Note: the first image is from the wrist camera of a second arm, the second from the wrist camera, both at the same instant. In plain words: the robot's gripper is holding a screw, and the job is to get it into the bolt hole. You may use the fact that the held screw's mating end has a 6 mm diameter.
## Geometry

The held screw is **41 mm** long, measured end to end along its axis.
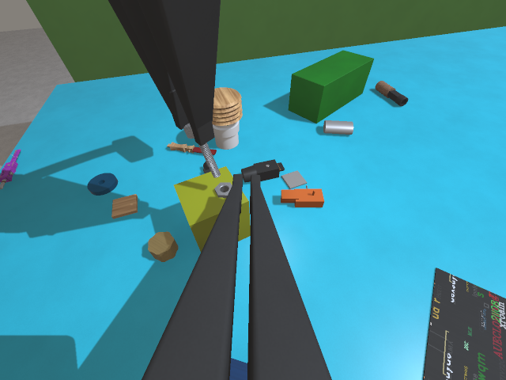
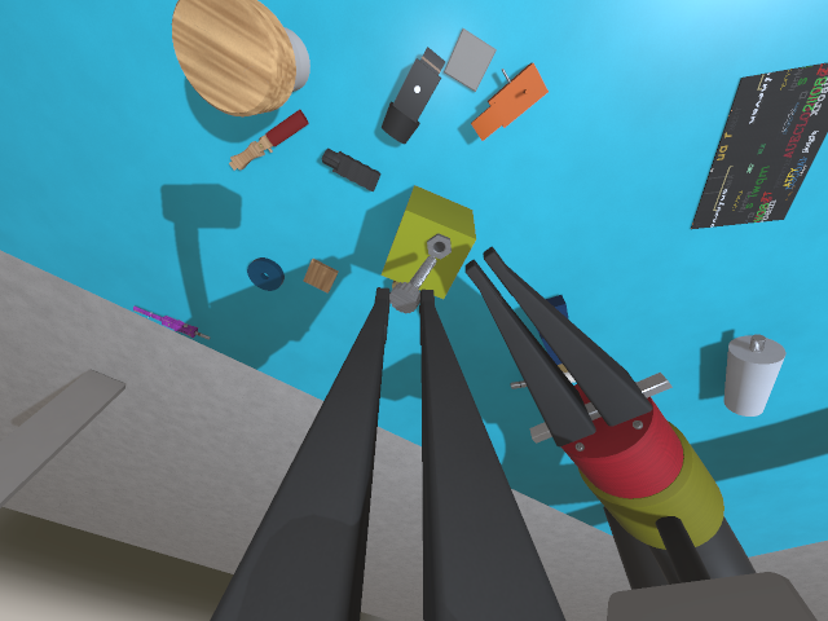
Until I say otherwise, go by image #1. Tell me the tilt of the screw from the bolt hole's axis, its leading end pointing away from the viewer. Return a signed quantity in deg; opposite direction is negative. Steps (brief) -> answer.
Leading end at (217, 175)
20 mm back along its center line: (206, 152)
If it were straight, that would be at (212, 154)
The difference has a component of 3.7 px away from the viewer
At about 0.93 px/mm, that's 3.7 / 0.93 = 4.0 mm
Its back end leans asin(4.0 / 20) = 12° that way, so its leading end points toward the viewer
Answer: -12

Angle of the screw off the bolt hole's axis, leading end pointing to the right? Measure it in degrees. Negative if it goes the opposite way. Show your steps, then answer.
Leading end at (217, 175)
20 mm back along its center line: (206, 152)
If it were straight, that would be at (212, 154)
The difference has a component of 5.8 px to the left
At about 1.48 px/mm, that's 5.8 / 1.48 = 3.9 mm
Its back end leans asin(3.9 / 20) = 11° that way, so its leading end points to the right
Answer: 11
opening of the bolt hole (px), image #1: (224, 188)
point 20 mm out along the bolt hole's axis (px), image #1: (220, 170)
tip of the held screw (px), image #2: (431, 260)
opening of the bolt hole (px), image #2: (439, 247)
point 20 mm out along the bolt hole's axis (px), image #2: (437, 263)
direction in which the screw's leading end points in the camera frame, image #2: [0.37, -0.58, 0.72]
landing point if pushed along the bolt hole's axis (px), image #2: (432, 249)
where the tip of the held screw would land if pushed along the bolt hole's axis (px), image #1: (219, 187)

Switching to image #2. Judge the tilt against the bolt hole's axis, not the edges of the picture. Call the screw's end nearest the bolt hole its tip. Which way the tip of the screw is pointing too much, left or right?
It points too much to the right.

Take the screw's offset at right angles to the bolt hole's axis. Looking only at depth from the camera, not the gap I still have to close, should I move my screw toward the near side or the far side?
Toward the near side.
